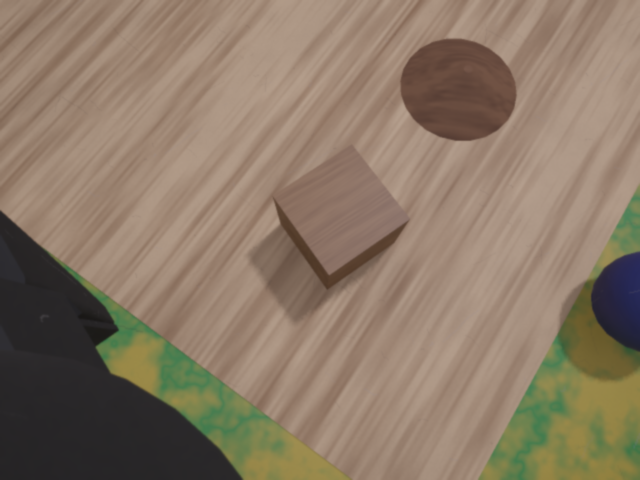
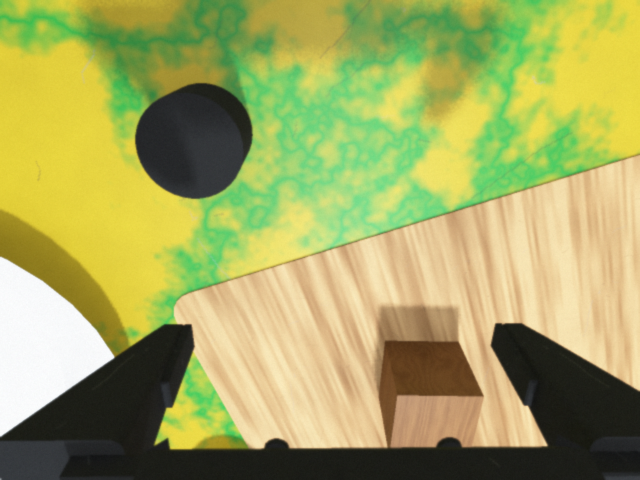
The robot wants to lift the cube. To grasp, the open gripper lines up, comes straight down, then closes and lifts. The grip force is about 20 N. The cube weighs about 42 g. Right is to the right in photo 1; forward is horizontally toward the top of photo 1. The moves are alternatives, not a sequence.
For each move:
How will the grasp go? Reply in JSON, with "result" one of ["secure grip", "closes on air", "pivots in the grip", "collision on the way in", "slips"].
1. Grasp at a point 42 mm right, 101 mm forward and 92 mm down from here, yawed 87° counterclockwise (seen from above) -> {"result": "collision on the way in"}
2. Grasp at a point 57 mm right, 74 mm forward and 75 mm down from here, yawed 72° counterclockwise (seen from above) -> {"result": "slips"}
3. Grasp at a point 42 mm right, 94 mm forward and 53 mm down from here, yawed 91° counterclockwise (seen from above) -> {"result": "secure grip"}
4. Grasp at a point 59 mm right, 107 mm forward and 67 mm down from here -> {"result": "secure grip"}
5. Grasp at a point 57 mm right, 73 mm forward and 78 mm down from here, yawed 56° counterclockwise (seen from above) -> {"result": "slips"}
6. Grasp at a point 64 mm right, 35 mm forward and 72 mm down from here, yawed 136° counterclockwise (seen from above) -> {"result": "collision on the way in"}
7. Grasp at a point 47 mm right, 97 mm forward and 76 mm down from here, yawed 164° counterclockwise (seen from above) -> {"result": "secure grip"}
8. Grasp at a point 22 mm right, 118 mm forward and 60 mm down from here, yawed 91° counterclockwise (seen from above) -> {"result": "closes on air"}
